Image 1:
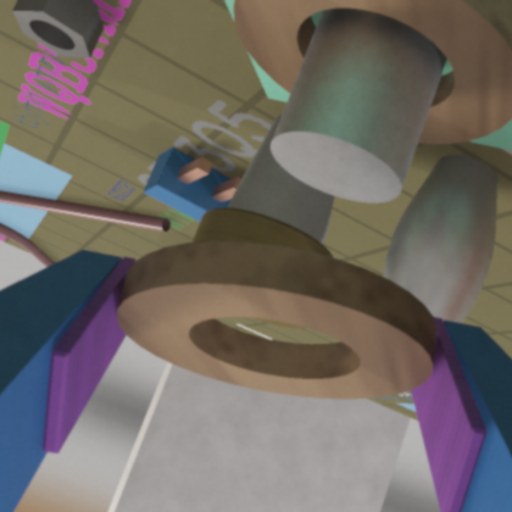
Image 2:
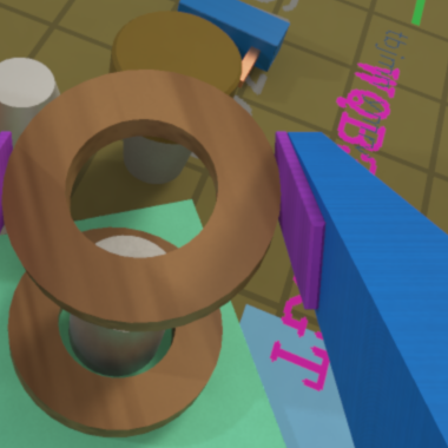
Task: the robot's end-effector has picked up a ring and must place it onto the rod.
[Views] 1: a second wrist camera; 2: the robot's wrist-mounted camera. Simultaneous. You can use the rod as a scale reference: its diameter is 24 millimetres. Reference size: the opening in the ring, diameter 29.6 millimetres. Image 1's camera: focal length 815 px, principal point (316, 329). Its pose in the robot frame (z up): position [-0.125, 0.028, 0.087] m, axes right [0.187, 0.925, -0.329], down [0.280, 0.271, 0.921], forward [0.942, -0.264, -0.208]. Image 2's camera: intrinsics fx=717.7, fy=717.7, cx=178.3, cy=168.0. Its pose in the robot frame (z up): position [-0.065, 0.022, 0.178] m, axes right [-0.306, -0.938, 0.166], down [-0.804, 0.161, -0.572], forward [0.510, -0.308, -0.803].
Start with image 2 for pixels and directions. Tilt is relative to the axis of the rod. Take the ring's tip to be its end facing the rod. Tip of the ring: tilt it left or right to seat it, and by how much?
Left by 8°

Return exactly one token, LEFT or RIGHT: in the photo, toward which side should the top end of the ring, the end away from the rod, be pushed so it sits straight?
RIGHT
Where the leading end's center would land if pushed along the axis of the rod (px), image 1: (330, 180)
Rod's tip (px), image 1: (335, 169)
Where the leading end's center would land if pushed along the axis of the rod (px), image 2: (129, 260)
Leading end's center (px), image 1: (281, 313)
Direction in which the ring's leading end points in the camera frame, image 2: [0.00, 0.45, 0.89]
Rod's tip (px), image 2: (127, 281)
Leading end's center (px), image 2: (143, 199)
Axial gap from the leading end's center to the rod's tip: 26.1 mm

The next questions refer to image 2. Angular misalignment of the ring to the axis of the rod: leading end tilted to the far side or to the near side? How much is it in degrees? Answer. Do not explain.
10° to the far side

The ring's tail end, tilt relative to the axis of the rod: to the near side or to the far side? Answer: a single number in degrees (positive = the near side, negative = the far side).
+10

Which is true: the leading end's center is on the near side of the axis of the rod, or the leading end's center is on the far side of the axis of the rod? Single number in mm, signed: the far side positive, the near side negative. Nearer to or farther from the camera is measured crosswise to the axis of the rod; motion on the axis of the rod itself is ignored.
+5.4
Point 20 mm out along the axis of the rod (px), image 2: (137, 237)
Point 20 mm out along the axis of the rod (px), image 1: (296, 274)
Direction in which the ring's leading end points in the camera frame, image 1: [0.15, -0.93, 0.34]
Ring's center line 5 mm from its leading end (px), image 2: (142, 189)

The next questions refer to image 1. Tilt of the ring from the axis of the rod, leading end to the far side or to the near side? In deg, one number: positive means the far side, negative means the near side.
+9

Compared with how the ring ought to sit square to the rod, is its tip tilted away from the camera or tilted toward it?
Away from the camera
